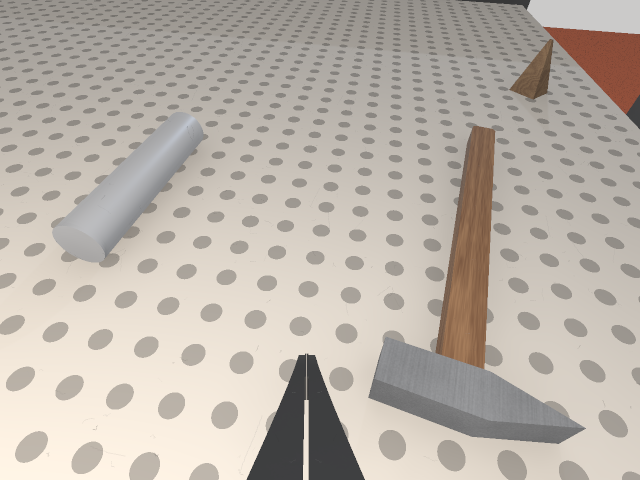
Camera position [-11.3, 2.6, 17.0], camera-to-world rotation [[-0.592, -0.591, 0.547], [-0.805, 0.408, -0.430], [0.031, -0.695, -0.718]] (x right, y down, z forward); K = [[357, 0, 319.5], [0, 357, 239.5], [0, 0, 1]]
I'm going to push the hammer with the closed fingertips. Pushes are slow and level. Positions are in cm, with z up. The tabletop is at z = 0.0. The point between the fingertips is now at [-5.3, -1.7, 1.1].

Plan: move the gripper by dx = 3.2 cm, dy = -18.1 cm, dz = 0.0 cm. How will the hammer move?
It slides, and turns clockwise by about 10° (seen from above).

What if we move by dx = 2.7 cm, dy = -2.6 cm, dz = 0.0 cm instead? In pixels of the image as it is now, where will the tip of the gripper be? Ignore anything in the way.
[318, 297]

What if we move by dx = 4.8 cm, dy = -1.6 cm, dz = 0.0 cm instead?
[280, 280]
